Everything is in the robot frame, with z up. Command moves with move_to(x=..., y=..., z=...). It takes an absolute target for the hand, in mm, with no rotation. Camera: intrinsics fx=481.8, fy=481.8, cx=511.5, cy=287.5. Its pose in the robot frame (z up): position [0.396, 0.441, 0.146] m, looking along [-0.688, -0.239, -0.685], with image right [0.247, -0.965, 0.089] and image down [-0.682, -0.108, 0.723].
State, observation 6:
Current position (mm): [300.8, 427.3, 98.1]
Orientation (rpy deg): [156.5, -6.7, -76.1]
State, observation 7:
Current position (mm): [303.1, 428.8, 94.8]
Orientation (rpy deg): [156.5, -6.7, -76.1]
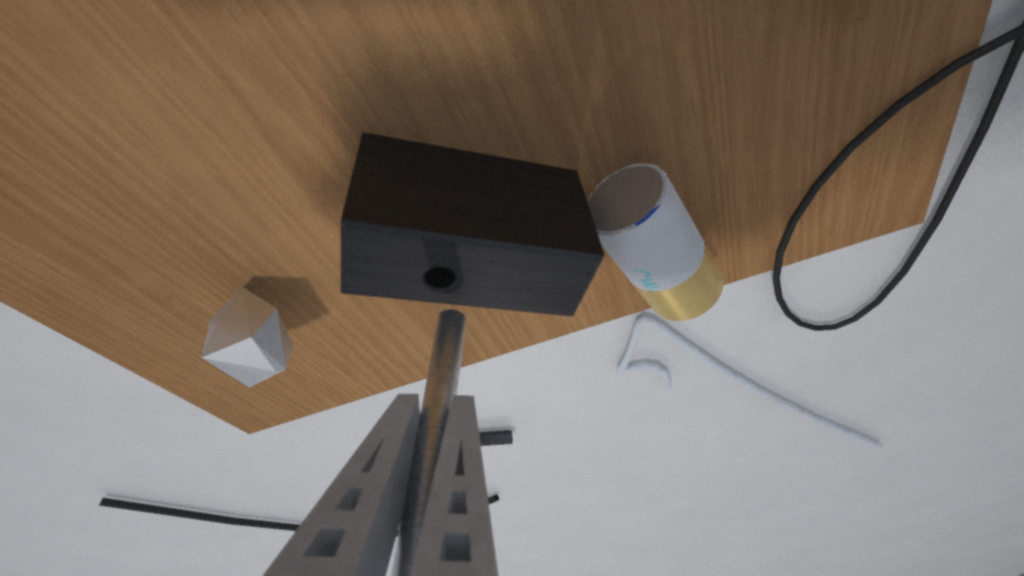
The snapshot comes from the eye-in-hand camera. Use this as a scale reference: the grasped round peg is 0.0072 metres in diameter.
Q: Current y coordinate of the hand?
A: 428.8 mm
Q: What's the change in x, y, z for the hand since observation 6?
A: [2.3, 1.5, -3.3]
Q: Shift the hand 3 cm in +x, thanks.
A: move_to(x=333.1, y=428.8, z=94.8)
